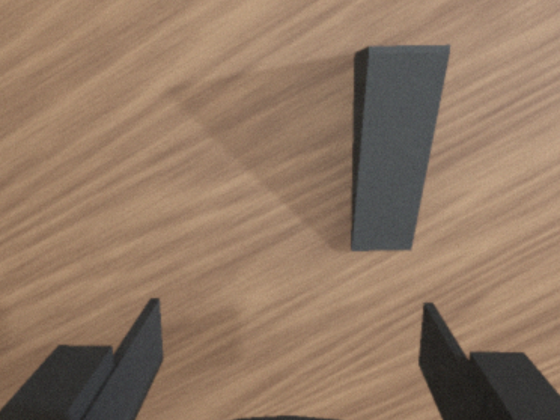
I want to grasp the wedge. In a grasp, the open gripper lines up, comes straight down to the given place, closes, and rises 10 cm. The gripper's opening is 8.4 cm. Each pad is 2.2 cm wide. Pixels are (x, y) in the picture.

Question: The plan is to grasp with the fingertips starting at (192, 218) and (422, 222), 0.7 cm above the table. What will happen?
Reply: It slips out of the fingers as they lift.
